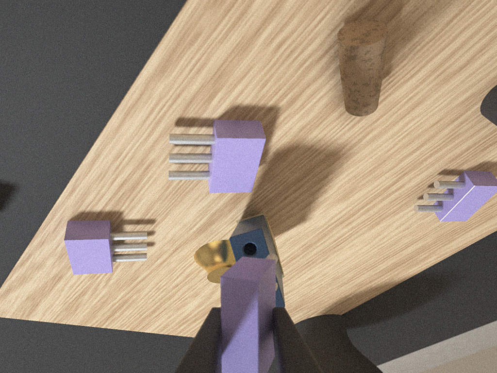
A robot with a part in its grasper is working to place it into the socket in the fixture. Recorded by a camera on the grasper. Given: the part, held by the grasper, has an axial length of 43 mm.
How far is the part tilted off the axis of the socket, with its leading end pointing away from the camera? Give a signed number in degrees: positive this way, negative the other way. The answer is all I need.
-4.8
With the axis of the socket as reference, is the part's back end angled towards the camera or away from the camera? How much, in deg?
Away, 4.8°
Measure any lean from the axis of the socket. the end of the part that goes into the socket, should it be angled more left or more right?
left
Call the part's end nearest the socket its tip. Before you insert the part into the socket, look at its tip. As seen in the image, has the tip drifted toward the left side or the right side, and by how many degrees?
The right side, 14.3 degrees
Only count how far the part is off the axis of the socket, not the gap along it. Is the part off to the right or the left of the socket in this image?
The right
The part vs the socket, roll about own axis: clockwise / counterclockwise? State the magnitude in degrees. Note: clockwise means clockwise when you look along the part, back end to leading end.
Clockwise, 17.2°
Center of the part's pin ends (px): (272,285)
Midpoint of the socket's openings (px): (257,272)
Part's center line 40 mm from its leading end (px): (242,329)
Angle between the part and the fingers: 19.5°
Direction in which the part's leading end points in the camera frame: [0.31, -0.11, 0.94]
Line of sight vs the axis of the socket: 16.0°
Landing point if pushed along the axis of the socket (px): (272,272)
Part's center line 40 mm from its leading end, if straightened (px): (273,324)
